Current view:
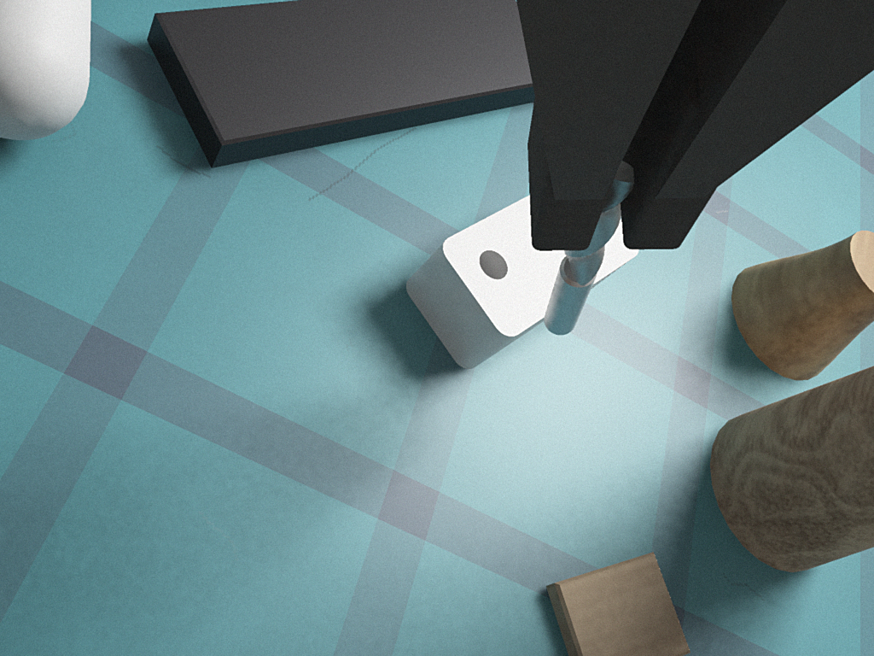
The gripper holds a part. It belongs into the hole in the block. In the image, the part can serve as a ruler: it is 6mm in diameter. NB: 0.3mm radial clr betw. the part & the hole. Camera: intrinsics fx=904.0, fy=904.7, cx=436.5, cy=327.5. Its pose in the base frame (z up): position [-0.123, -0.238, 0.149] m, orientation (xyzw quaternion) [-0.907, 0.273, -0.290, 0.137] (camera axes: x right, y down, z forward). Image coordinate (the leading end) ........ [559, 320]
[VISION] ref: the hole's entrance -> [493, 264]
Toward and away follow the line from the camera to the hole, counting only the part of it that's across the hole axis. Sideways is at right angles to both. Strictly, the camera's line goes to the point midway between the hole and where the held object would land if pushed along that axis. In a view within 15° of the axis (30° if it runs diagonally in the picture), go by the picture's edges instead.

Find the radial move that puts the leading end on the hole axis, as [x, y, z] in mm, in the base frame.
[3.8, 16.7, 0.0]
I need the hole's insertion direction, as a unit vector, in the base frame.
[0.00, 0.00, -1.00]
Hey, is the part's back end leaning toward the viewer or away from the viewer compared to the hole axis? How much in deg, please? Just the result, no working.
28° toward
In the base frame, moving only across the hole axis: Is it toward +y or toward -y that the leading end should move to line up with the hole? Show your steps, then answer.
Move toward the bottom of the picture ≈ -16.3 mm, along [0.10, -1.00, 0.00]
Move away from the viewer ≈ 5.4 mm, along [1.00, 0.10, 0.00]
y: -16.3 × -1.0 + 5.4 × 0.1 = 16.8 mm
=> +y
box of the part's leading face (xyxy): [546, 308, 572, 333]
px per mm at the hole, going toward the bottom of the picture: 5.1
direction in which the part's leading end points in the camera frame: [0.02, 0.29, 0.96]
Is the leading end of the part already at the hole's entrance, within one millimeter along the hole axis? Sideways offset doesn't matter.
no
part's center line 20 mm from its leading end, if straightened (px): [626, 271]
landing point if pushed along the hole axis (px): [531, 341]
